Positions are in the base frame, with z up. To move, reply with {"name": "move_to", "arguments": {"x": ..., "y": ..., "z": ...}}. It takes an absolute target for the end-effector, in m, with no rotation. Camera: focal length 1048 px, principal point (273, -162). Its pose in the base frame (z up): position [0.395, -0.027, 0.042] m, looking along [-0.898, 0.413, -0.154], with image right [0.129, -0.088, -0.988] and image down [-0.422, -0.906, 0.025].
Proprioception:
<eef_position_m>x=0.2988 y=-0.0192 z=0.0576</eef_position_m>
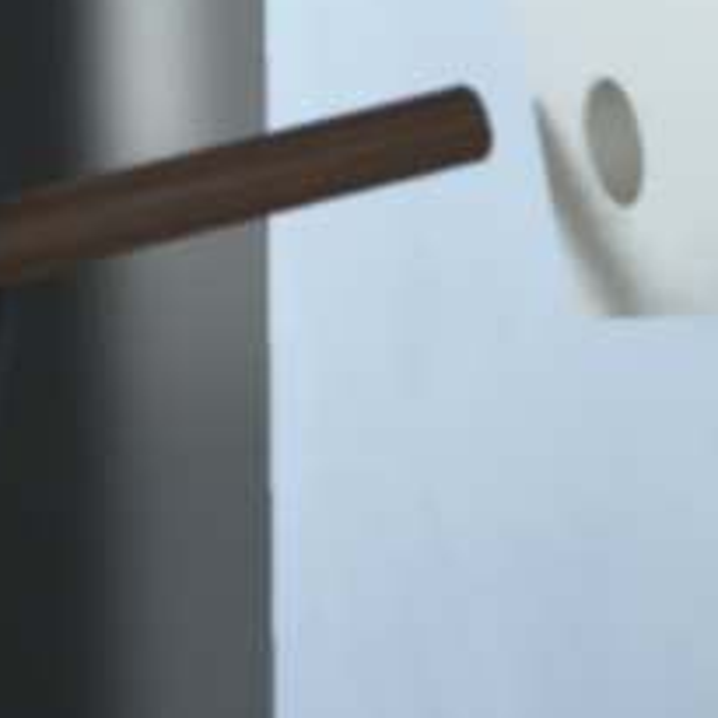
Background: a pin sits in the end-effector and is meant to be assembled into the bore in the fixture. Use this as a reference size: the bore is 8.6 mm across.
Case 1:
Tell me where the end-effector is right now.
x=0.2988 y=-0.0192 z=0.0576
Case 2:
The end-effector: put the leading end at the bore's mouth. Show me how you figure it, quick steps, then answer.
Now at x=0.2988 y=-0.0192 z=0.0576
Move by x=0.0160 y=-0.0046 z=-0.0034
x: 0.2988 + 0.0160 = 0.3148
y: -0.0192 - 0.0046 = -0.0238
z: 0.0576 - 0.0034 = 0.0542
Answer: {"name": "move_to", "arguments": {"x": 0.3148, "y": -0.0238, "z": 0.0542}}
